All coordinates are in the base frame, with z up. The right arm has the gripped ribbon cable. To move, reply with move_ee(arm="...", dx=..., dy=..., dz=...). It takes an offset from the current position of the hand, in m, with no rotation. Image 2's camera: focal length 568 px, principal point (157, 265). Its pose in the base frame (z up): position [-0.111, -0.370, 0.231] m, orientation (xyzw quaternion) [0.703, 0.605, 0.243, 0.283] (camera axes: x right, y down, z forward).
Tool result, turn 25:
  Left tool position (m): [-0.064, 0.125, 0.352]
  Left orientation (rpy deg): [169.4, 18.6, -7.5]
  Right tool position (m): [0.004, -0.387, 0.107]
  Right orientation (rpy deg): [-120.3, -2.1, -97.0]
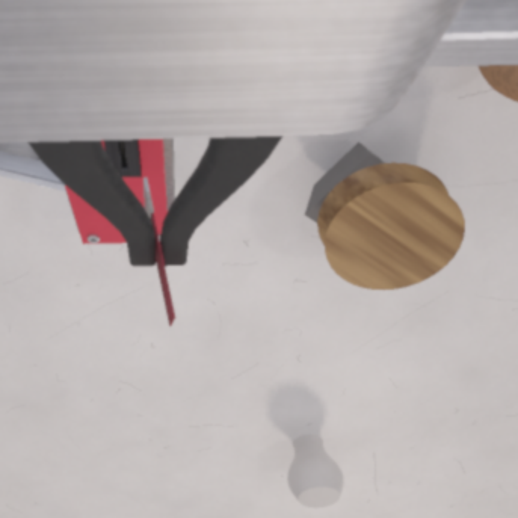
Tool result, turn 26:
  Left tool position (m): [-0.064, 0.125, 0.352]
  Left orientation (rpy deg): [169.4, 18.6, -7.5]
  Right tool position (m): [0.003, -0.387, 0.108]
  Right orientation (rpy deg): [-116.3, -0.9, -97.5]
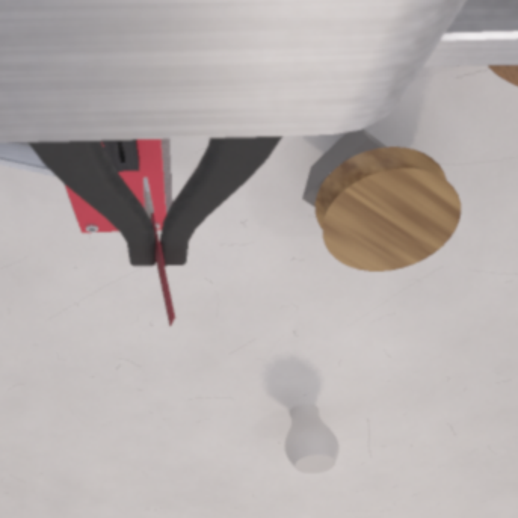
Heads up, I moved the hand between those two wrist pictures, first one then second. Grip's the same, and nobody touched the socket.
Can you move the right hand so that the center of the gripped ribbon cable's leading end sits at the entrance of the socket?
move_ee(arm="right", dx=-0.008, dy=-0.008, dz=-0.022)
